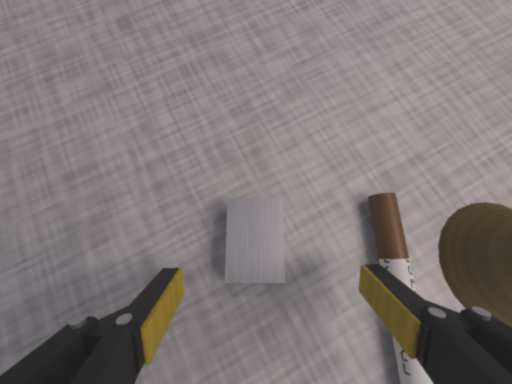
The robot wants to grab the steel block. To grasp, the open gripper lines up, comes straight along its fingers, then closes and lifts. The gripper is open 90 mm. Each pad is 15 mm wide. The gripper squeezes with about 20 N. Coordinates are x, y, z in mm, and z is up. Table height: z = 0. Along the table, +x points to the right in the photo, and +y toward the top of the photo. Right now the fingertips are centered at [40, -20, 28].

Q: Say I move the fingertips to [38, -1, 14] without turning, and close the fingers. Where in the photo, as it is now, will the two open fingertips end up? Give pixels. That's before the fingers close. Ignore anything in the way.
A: [189, 244] and [340, 241]

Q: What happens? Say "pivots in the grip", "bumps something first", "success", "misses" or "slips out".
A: success

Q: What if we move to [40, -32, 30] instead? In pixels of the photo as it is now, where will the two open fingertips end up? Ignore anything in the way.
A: [180, 308] and [363, 305]

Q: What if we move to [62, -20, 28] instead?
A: [225, 280] and [400, 277]
